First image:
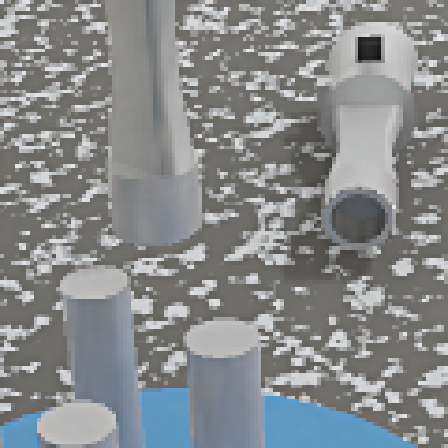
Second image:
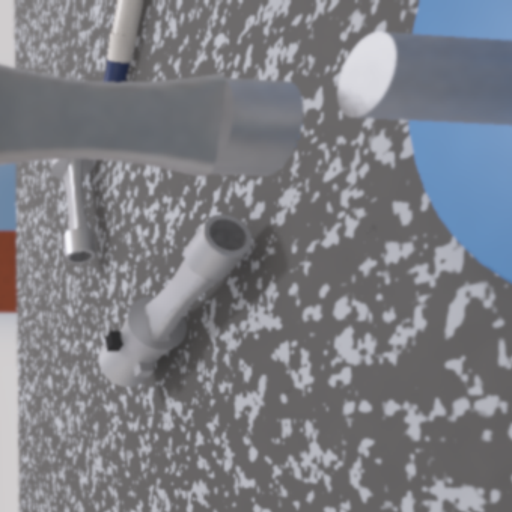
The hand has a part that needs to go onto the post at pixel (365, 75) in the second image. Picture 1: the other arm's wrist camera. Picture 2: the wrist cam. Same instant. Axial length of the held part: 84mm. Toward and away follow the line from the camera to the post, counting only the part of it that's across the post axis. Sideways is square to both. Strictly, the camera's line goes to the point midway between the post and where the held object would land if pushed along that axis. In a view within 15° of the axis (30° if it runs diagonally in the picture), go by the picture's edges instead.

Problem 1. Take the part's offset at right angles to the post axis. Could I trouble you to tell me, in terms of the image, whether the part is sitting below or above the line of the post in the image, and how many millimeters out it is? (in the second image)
Below, 8 mm

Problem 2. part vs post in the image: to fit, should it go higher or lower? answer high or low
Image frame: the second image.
high

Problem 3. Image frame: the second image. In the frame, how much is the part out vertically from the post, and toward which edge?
8 mm, toward the bottom edge

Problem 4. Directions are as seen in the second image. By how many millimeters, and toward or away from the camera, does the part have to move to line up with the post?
17 mm toward the camera.

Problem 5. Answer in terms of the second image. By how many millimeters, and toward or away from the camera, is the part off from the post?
17 mm away from the camera.
